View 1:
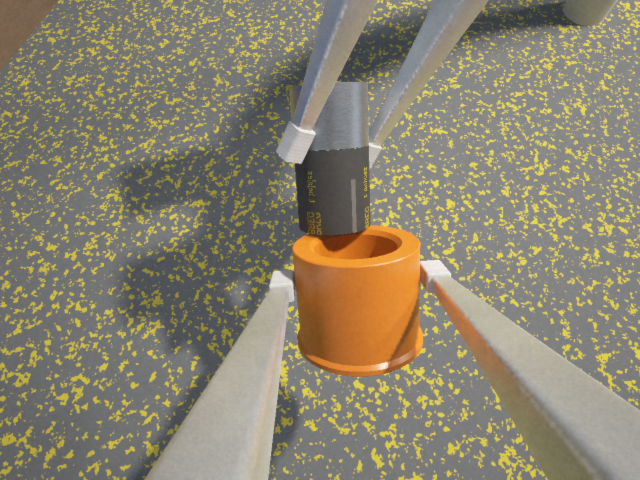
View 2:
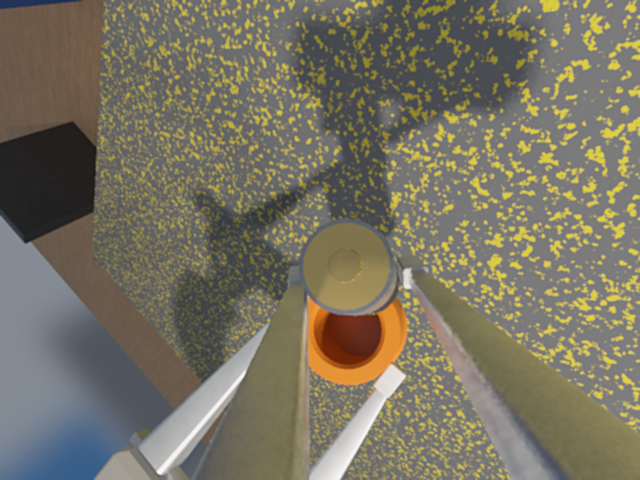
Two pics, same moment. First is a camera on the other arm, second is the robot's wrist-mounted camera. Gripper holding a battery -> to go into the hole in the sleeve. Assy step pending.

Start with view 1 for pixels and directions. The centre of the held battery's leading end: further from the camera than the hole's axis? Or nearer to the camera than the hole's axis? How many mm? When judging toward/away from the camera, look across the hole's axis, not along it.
23.5 mm further

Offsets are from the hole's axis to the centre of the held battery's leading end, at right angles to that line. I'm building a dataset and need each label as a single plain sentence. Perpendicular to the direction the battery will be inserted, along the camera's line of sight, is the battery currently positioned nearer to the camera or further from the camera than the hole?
It is positioned further from the camera.

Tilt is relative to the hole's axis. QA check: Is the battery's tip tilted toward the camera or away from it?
The tip is tilted 1.8° toward the camera.

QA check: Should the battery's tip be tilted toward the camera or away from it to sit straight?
The tip should be tilted 1.8° away from the camera.
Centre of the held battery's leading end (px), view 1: [334, 226]
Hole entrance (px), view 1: [355, 242]
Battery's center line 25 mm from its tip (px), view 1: [332, 171]
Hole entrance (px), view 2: [346, 329]
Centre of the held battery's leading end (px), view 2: [365, 281]
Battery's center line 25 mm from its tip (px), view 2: [358, 276]
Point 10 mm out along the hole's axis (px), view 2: [342, 330]
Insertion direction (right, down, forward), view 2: [0.26, 0.17, 0.95]
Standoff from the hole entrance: 0.6 mm
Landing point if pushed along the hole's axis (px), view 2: [365, 281]
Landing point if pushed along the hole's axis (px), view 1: [334, 227]
